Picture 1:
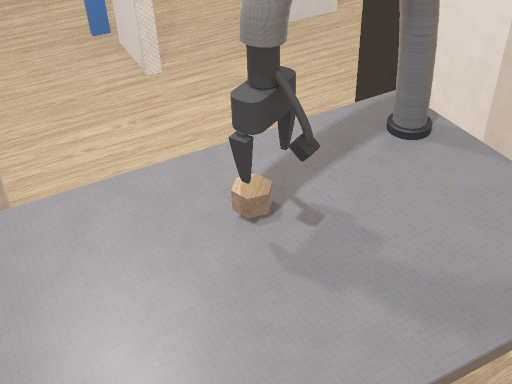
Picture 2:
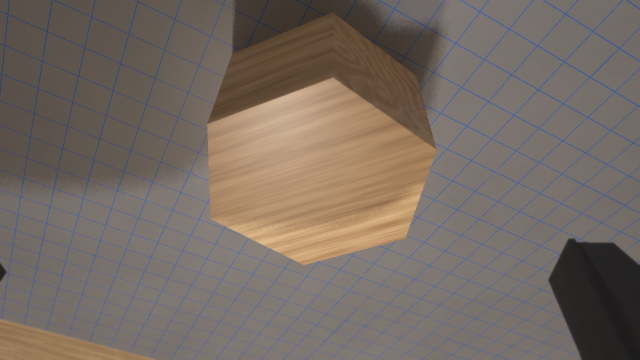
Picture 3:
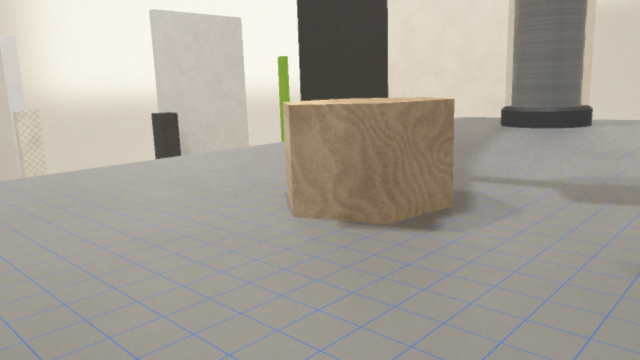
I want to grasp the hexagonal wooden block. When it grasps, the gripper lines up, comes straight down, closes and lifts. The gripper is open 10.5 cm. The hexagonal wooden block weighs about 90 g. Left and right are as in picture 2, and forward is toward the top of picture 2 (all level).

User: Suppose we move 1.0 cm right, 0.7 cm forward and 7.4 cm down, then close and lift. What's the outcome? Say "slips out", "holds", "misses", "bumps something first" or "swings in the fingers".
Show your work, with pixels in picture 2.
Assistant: Open fingertips: (150, 44) and (508, 46)
Their height above the table: 1.8 cm
Way in: clear.
The fingers overlap it by 2.4 cm from their tips.
They meet a corner or a slope.
That's too steep for friction to hold.
Answer: slips out
